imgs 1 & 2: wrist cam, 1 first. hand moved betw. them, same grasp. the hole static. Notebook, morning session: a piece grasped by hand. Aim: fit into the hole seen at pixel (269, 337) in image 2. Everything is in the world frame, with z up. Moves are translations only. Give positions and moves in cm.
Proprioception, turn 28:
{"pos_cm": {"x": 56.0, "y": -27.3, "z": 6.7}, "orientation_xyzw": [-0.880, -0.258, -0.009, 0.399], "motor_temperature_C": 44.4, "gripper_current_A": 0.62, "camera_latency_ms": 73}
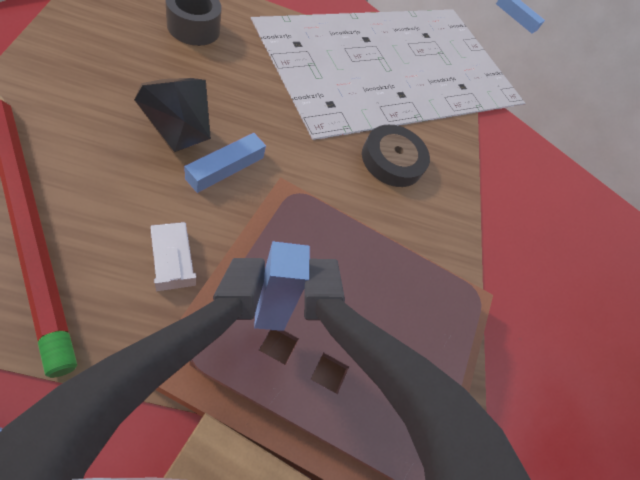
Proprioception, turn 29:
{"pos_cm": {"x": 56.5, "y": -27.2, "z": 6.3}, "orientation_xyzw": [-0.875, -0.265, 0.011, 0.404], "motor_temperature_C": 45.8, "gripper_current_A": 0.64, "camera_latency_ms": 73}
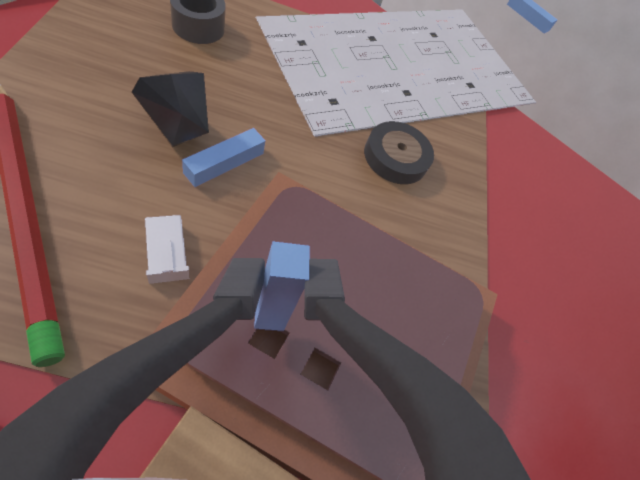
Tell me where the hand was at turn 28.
{"x": 56.0, "y": -27.3, "z": 6.7}
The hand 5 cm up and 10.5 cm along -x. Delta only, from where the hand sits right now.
{"x": -10.5, "y": 0.0, "z": 5.0}
